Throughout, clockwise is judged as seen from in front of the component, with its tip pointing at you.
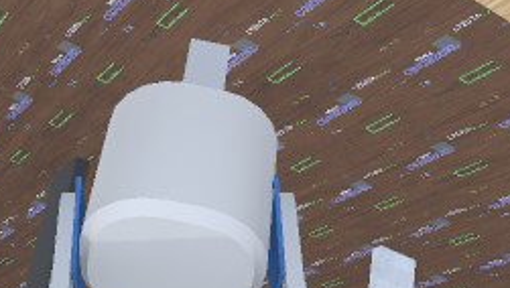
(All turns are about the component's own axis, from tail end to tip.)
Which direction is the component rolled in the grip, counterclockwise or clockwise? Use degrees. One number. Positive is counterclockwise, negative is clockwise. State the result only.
9
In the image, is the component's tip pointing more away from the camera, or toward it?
Away
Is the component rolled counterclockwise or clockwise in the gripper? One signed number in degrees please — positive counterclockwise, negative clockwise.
9
